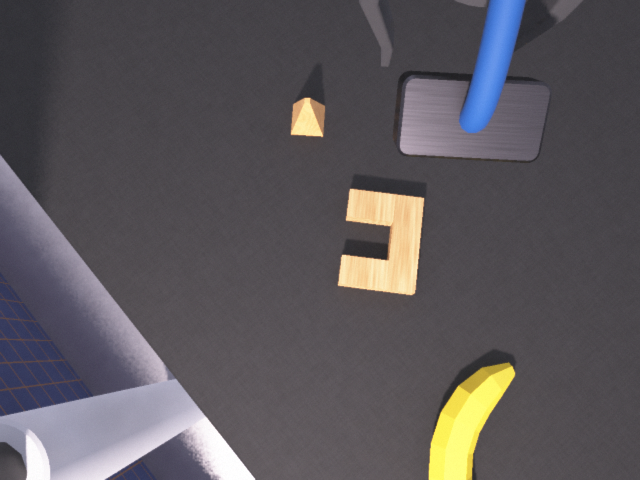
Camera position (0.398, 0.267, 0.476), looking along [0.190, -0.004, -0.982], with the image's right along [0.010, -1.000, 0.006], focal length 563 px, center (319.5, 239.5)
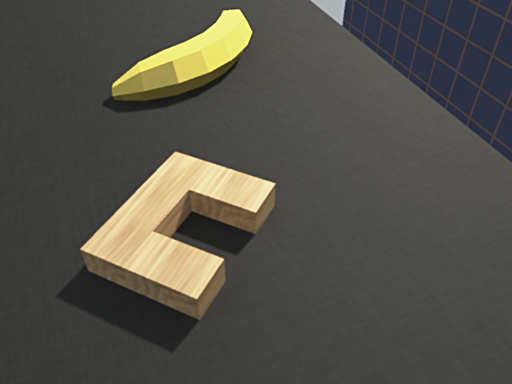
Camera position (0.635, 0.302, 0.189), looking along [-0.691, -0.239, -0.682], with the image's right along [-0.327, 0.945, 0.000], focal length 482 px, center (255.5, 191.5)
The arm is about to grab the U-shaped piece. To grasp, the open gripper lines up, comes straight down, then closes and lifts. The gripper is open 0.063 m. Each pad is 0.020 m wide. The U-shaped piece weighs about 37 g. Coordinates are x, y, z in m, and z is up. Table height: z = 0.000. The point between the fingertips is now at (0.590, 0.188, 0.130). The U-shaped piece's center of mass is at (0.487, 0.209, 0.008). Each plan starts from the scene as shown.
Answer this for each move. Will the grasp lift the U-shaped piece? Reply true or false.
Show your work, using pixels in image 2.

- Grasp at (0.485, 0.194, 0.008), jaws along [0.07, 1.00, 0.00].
Open fingertips: (103, 197) and (207, 230)
Their height above the table: 0.008 m
Way in: clear.
The fingers overlap it by 0.008 m from their tips.
Width at the pads: 0.024 m
Once gripped, the pads press on it head-on.
Weight: about 37 g
Center of mass: (179, 222), 0.017 m horizontally from the middle of where it's gripped
The pads can hold that.
Answer: true

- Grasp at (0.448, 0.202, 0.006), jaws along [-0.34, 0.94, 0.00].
Open fingertips: (143, 175) and (252, 175)
Their height above the table: 0.006 m
Way in: clear.
The fingers overlap it by 0.010 m from their tips.
They meet a corner or a slope.
That's too steep for friction to hold.
Answer: false

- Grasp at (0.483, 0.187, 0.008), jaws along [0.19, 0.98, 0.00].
Open fingertips: (100, 188) and (193, 230)
Their height above the table: 0.008 m
Way in: clear.
The fingers overlap it by 0.008 m from their tips.
Width at the pads: 0.023 m
Once gripped, the pads press on it head-on.
Weight: about 37 g
Center of mass: (179, 222), 0.017 m horizontally from the middle of where it's gripped
The pads can hold that.
Answer: true

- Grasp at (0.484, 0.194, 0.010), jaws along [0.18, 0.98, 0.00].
Open fingertips: (107, 190) and (203, 232)
Their height above the table: 0.010 m
Way in: clear.
The fingers overlap it by 0.006 m from their tips.
Width at the pads: 0.024 m
Once gripped, the pads press on it head-on.
Weight: about 37 g
Center of mass: (179, 222), 0.016 m horizontally from the middle of where it's gripped
The pads can hold that.
Answer: true

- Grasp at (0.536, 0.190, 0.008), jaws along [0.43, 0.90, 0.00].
Open fingertips: (58, 250) and (133, 332)
Their height above the table: 0.008 m
Way in: clear.
The fingers overlap it by 0.008 m from their tips.
They only catch its edge, so the first finger pushes it aside.
Answer: false

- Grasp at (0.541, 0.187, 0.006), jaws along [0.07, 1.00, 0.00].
Open fingertips: (28, 275) and (143, 321)
Their height above the table: 0.006 m
Way in: clear.
Between the pads: nothing. They close 0.004 m to the side of it.
Answer: false
